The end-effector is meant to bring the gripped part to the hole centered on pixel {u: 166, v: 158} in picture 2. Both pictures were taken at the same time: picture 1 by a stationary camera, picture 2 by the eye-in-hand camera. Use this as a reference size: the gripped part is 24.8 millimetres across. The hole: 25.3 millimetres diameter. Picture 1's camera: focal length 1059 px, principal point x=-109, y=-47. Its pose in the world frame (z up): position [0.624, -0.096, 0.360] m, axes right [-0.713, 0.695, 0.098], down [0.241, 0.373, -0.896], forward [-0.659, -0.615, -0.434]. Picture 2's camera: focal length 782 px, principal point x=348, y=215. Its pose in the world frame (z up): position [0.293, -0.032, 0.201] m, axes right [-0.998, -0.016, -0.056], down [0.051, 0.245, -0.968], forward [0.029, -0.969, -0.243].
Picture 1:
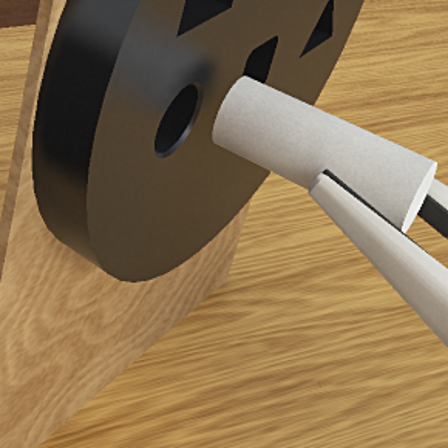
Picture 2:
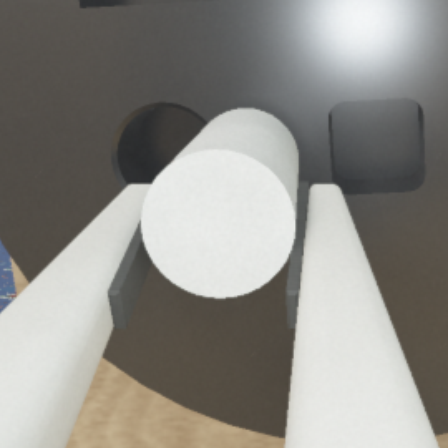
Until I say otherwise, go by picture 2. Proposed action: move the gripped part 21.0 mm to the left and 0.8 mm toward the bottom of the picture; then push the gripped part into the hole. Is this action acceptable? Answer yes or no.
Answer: No. Tilt the gripped part's back end 4° to the left, pivoting on its leading end. Then make that move, and slide it straight in.
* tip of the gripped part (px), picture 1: x=230, y=109
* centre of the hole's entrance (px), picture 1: x=179, y=120
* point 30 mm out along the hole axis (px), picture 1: x=262, y=166
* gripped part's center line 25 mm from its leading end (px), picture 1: x=302, y=143
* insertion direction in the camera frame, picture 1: [-0.69, -0.37, 0.61]
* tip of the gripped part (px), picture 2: x=246, y=160
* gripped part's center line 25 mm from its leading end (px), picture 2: x=237, y=181
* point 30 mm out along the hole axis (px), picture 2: x=132, y=183
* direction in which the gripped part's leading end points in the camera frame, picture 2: [-0.05, -0.24, 0.97]
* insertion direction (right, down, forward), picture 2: [0.02, -0.24, 0.97]
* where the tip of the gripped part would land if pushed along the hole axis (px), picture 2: x=250, y=155
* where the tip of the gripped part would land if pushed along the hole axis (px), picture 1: x=211, y=100
